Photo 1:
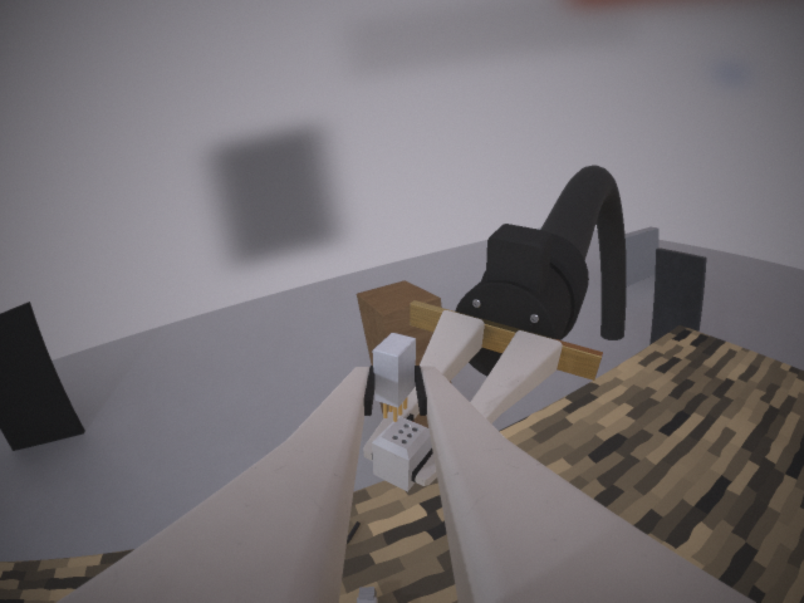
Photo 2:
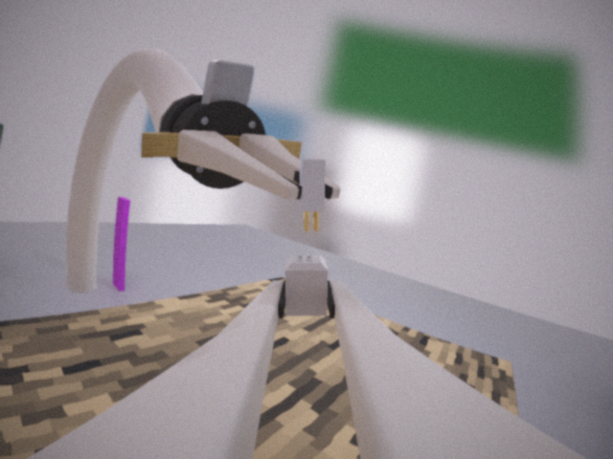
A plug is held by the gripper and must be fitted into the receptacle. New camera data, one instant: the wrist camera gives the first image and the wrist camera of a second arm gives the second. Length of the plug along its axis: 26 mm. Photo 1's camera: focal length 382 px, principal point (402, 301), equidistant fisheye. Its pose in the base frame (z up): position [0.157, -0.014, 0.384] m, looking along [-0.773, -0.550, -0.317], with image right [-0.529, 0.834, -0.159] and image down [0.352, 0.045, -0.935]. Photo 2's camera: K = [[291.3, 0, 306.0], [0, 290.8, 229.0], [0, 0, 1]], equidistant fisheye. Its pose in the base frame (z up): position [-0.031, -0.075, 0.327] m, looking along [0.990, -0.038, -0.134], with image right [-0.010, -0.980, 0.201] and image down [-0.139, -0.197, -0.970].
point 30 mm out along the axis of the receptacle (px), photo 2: (304, 177)
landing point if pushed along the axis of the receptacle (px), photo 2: (310, 257)
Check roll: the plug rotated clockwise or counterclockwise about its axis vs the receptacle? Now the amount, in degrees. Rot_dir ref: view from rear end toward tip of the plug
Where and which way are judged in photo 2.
counterclockwise, 5.5 deg
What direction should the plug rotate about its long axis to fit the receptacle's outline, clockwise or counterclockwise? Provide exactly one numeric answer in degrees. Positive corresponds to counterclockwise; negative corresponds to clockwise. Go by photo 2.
-5.5
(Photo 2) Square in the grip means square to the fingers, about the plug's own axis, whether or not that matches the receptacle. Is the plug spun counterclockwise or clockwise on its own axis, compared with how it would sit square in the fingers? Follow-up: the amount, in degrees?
clockwise, 28.2 deg
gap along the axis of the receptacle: 10.3 mm
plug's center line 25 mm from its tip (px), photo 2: (311, 163)
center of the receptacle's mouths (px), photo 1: (405, 433)
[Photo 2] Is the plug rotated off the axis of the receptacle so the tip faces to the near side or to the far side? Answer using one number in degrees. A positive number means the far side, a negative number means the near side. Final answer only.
0.2
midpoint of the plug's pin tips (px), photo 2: (310, 230)
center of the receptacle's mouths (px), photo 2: (304, 258)
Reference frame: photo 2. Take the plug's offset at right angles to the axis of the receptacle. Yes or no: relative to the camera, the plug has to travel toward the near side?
Yes
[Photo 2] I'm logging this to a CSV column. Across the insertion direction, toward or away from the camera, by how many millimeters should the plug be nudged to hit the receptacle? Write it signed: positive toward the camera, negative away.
2.5
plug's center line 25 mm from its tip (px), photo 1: (394, 346)
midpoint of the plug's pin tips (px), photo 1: (395, 412)
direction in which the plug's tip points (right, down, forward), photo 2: [-0.02, 0.99, 0.14]
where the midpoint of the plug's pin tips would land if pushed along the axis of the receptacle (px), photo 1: (395, 434)
